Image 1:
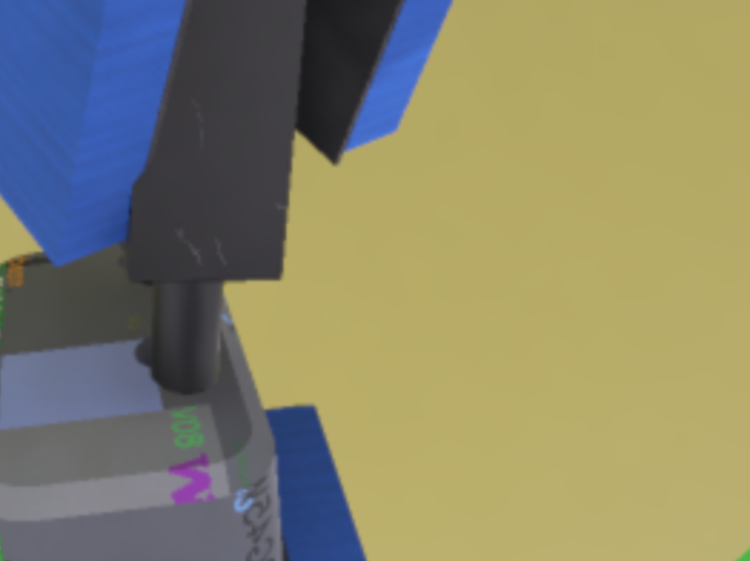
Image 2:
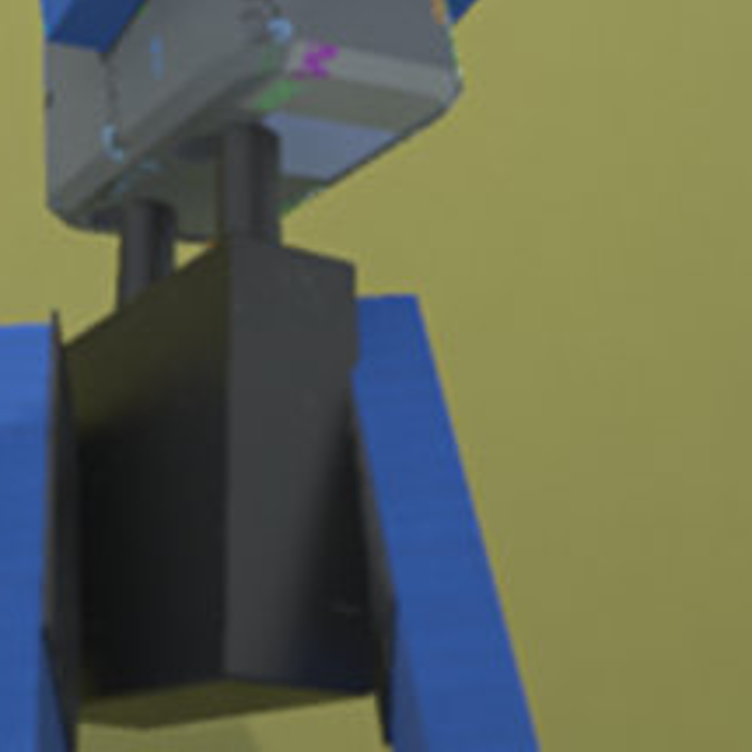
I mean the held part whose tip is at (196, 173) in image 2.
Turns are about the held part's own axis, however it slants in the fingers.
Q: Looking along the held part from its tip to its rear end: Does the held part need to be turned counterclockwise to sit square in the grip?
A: no
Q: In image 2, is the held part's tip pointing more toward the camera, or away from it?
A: away
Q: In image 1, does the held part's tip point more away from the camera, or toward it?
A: away
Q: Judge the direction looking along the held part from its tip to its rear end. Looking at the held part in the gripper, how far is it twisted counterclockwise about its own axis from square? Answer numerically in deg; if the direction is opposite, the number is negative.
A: 31
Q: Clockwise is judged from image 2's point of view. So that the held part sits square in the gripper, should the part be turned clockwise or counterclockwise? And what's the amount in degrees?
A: counterclockwise, 31°
